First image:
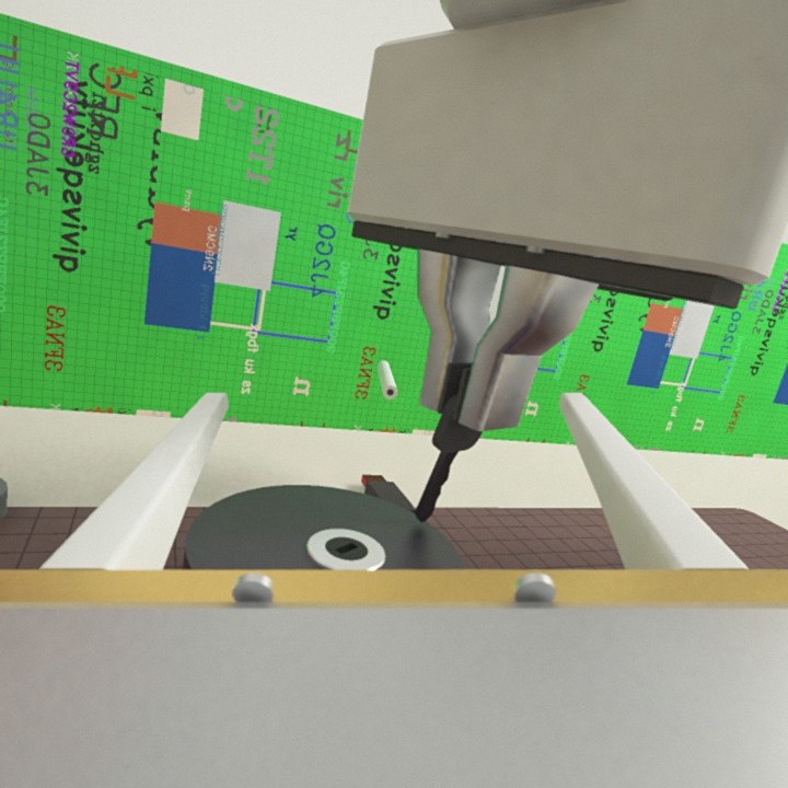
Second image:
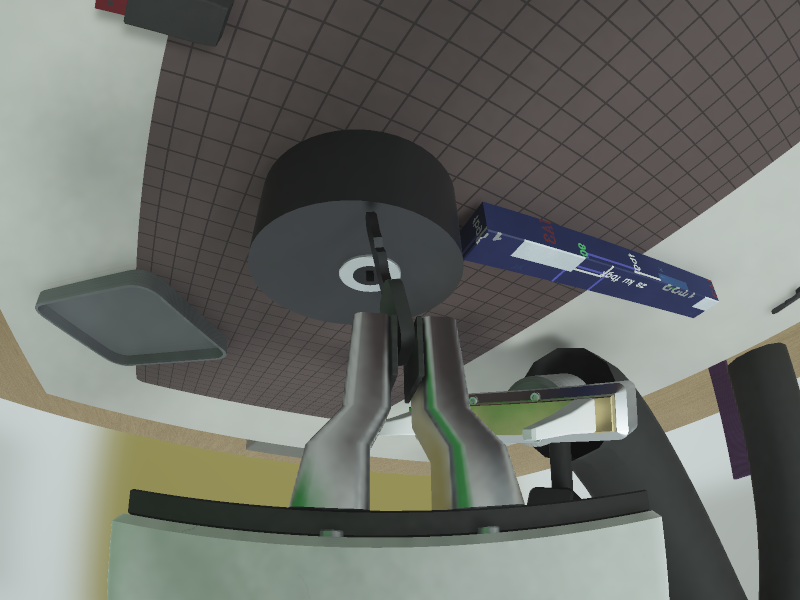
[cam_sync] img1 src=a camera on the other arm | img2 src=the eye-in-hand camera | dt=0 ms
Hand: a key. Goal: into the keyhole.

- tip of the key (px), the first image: (420, 519)
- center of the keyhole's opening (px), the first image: (346, 548)
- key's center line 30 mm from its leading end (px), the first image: (452, 448)
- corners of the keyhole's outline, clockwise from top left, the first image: (334, 549), (351, 542), (358, 547), (341, 554)
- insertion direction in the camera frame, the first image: [-0.19, 0.95, 0.24]
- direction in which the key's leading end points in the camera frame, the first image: [-0.33, 0.87, 0.36]
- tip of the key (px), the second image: (369, 214)
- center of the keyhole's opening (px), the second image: (369, 275)
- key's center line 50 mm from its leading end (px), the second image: (403, 356)
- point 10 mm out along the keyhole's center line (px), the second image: (369, 298)
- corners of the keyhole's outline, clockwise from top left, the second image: (365, 270), (373, 270), (374, 281), (366, 281)
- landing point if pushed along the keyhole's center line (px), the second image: (369, 213)
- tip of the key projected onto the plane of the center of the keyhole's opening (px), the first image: (420, 520)

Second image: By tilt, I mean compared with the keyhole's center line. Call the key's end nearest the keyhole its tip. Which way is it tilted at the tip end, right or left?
left

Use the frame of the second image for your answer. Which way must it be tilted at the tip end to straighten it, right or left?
right

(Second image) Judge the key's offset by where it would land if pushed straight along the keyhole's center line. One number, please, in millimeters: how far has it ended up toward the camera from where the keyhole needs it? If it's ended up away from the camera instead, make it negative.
+36.3 mm

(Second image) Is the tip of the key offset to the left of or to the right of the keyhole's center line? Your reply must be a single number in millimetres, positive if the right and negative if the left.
-0.6

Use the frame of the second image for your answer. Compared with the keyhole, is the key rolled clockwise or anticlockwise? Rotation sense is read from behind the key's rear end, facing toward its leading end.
clockwise

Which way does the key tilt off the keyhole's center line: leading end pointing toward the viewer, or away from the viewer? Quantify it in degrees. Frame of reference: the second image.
0°

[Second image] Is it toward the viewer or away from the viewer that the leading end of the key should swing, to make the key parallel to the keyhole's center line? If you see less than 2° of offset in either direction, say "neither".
neither

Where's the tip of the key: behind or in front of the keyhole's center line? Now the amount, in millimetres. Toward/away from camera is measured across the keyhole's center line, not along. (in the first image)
behind, 29.1 mm

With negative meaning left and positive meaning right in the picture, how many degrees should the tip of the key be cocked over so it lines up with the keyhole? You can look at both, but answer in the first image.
9°

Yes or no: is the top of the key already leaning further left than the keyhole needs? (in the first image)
no
